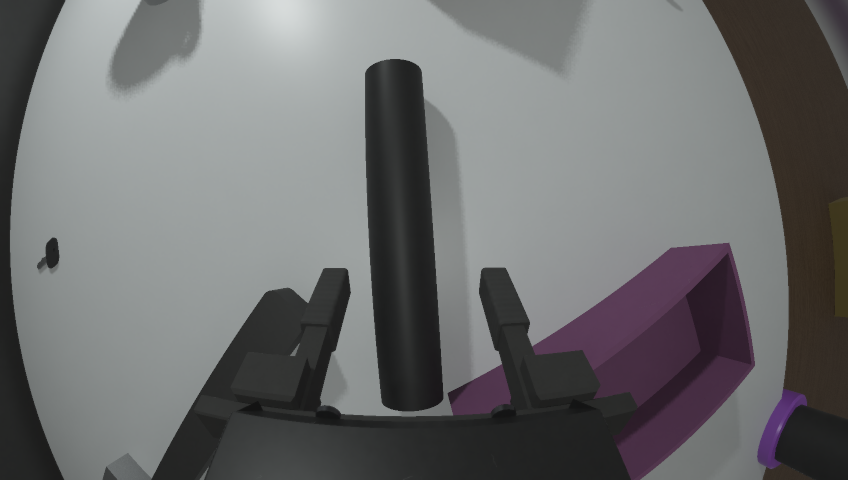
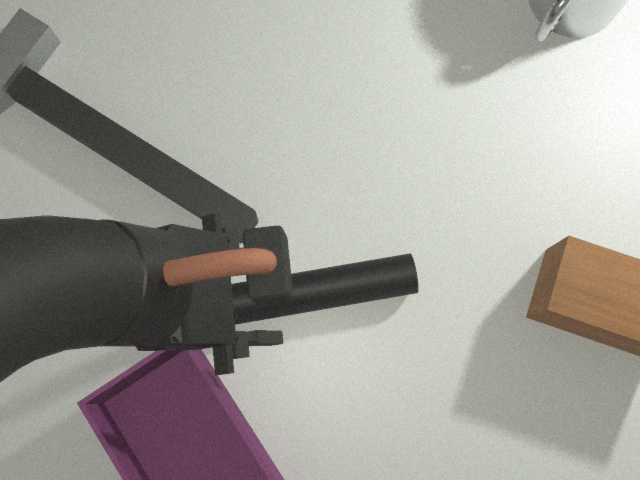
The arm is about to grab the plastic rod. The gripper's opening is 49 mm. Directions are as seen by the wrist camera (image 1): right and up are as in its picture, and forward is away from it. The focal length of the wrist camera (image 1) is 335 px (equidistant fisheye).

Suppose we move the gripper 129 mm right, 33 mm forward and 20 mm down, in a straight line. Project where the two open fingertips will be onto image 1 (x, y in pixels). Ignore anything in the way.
(613, 306) and (676, 299)

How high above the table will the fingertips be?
25 mm

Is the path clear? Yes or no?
No

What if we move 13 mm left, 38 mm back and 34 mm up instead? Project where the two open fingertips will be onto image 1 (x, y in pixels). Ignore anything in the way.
(276, 173) and (454, 169)

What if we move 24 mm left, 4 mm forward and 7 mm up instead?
(294, 261) and (415, 261)

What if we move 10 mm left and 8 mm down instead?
(324, 301) and (452, 301)

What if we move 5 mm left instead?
(336, 281) and (466, 281)

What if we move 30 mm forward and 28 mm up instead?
(363, 214) and (469, 214)

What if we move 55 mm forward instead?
(372, 268) and (462, 268)
